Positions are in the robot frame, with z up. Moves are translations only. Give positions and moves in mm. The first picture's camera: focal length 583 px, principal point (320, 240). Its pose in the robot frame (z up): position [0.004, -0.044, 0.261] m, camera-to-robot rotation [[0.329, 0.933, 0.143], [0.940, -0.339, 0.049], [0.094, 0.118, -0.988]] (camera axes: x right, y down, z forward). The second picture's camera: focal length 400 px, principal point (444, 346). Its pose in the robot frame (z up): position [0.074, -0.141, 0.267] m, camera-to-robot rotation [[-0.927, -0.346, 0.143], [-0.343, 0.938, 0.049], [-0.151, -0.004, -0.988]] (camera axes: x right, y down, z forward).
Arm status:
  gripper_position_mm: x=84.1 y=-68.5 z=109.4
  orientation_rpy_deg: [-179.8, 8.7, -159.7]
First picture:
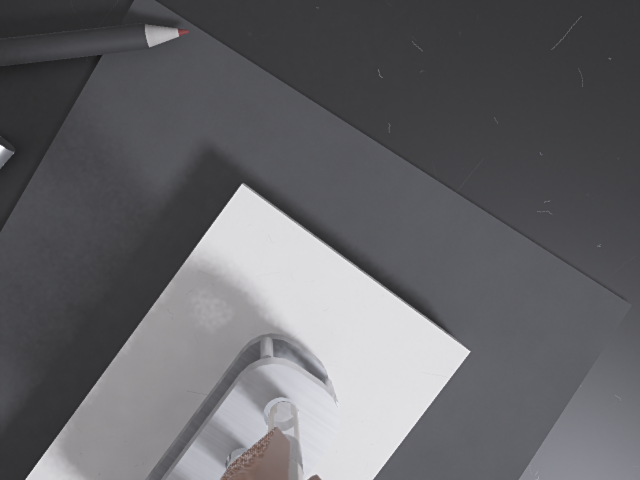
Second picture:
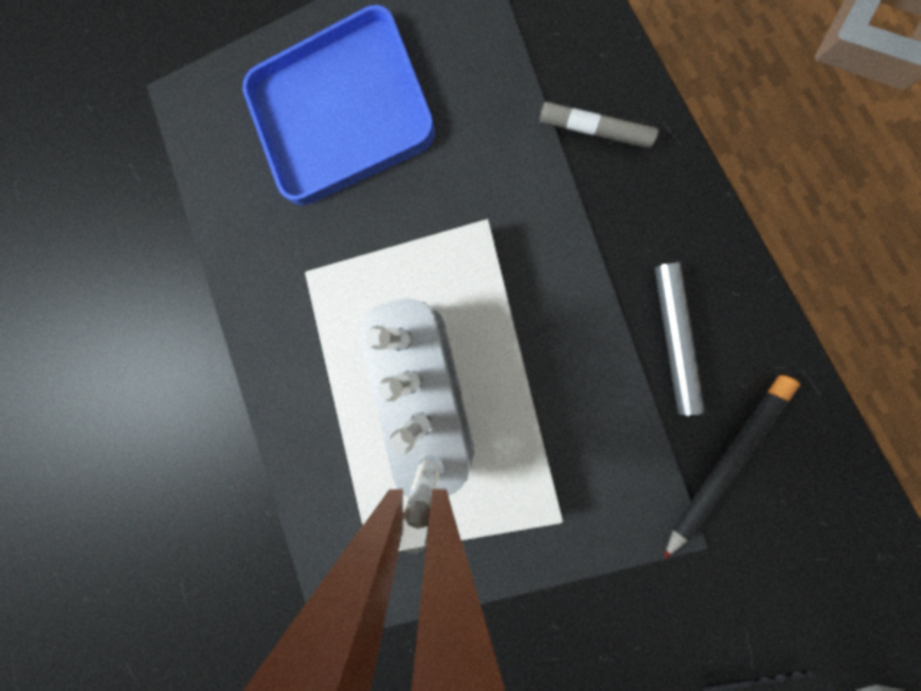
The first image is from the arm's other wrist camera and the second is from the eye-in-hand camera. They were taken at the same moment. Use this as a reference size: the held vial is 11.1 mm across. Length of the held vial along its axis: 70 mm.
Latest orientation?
[-179.8, 8.7, -159.7]
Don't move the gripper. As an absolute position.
x=84.1 y=-68.5 z=109.4
